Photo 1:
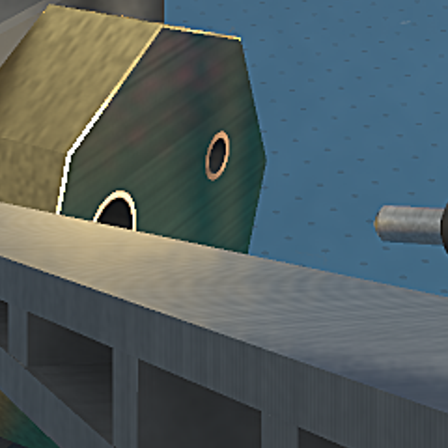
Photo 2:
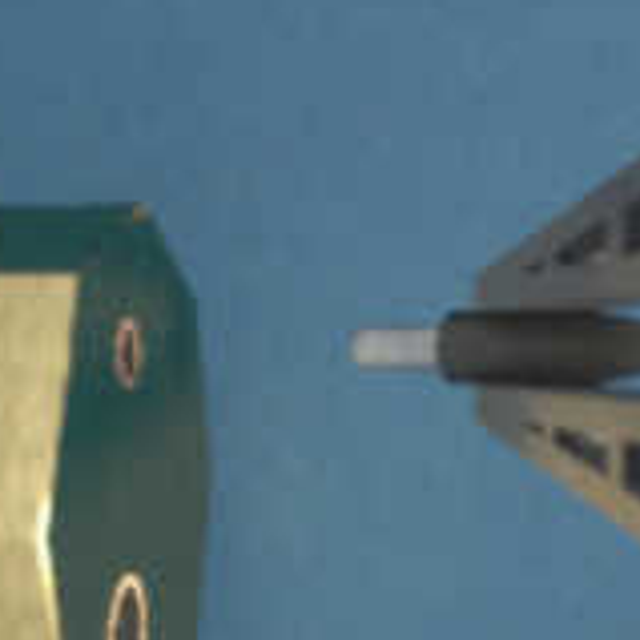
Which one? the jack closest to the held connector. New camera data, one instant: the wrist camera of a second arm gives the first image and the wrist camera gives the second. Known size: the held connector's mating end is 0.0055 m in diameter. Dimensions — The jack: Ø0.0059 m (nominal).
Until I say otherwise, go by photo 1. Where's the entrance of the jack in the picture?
(217, 155)

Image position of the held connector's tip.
(380, 223)

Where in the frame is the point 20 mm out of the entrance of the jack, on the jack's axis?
(338, 184)

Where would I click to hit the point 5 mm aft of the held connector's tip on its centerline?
(412, 225)

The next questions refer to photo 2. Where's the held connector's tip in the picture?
(359, 347)

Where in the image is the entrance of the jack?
(128, 353)

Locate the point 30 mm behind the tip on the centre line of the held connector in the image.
(612, 348)

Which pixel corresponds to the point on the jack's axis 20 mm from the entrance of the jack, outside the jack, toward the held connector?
(299, 353)

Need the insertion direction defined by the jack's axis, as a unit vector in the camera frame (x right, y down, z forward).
[-1.00, 0.00, 0.06]

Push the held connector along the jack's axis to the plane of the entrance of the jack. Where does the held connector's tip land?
(140, 347)

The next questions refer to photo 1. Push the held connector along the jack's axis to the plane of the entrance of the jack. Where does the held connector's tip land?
(219, 183)

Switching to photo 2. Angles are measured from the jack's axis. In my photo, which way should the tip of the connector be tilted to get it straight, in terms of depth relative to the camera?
Toward the camera

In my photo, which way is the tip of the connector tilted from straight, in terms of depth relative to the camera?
Away from the camera

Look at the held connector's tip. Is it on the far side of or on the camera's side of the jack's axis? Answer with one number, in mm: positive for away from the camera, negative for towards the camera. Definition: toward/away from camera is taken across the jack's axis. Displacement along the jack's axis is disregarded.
5

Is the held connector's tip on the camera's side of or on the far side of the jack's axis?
Far side

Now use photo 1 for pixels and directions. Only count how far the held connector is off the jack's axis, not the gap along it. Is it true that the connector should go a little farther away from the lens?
No
